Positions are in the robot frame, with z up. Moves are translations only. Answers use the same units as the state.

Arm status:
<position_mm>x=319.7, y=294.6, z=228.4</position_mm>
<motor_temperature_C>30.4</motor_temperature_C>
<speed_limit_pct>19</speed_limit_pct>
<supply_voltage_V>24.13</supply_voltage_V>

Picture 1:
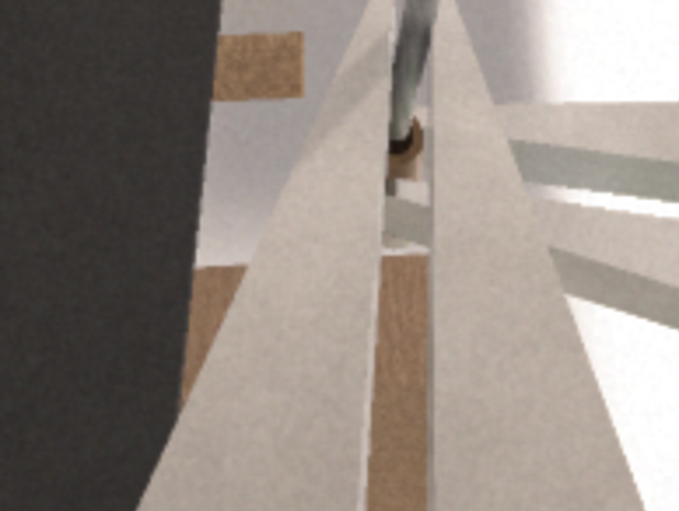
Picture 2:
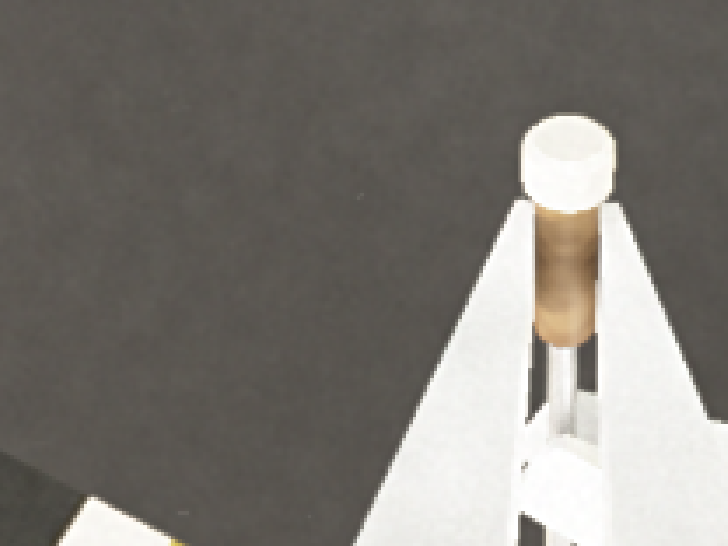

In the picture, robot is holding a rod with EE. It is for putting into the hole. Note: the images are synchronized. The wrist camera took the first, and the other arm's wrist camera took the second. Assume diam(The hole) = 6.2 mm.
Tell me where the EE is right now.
x=319.7, y=294.6, z=228.4
